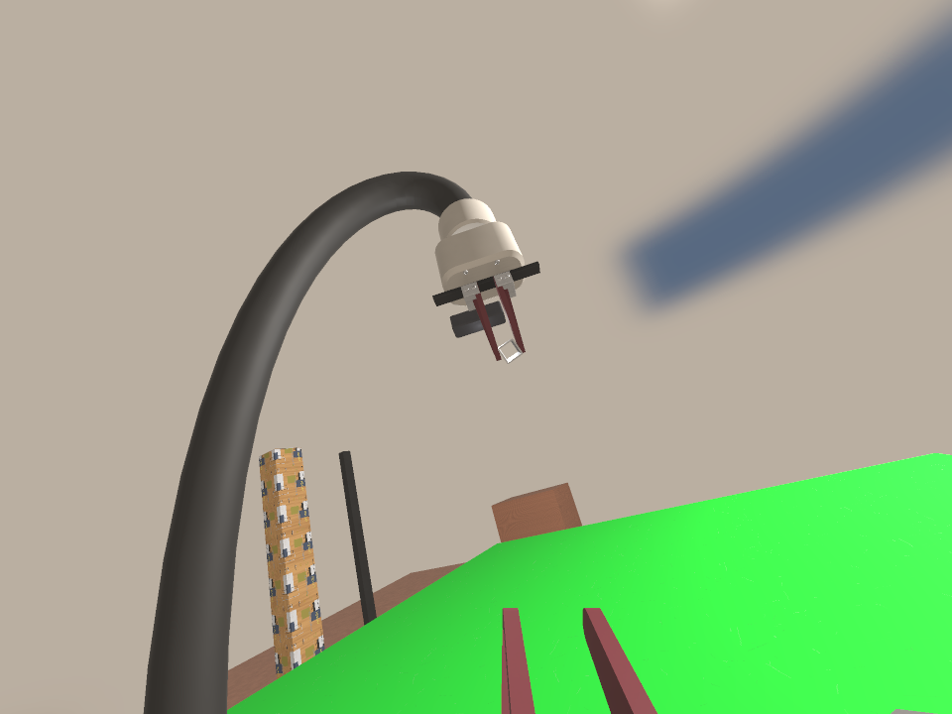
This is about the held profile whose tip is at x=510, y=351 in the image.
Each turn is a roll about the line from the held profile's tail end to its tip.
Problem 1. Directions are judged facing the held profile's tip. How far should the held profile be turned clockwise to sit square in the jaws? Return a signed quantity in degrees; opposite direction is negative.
+17.2
